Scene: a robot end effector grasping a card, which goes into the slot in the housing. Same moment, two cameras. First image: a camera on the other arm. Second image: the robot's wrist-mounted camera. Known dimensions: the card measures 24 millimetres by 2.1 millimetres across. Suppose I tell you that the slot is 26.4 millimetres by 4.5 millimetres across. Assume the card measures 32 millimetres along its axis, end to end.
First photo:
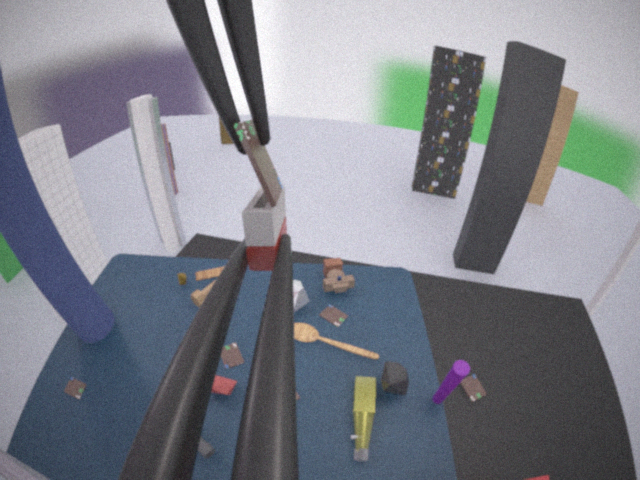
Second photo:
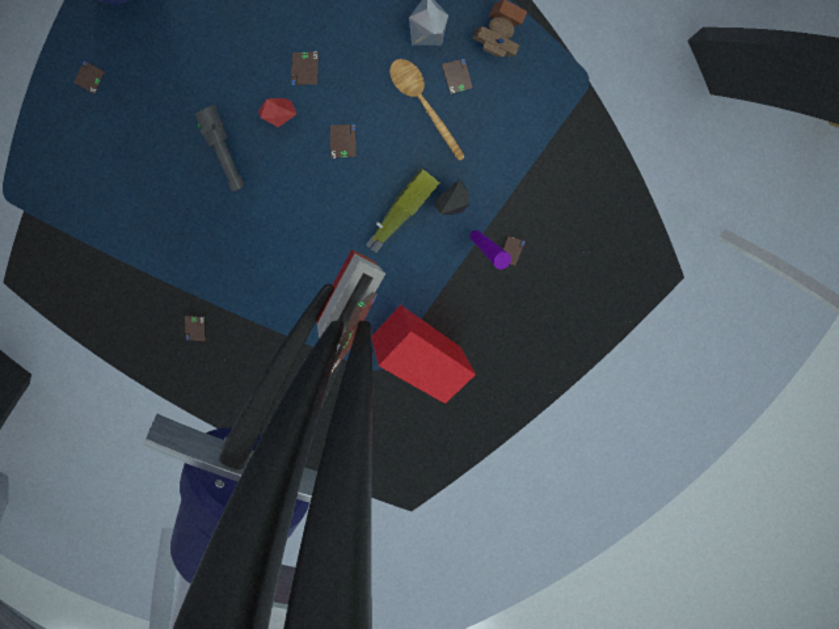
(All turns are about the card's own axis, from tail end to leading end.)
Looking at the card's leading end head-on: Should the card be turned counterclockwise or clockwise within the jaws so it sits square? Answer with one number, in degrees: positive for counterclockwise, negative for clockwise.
-28

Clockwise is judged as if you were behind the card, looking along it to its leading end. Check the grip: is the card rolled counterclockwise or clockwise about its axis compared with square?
clockwise
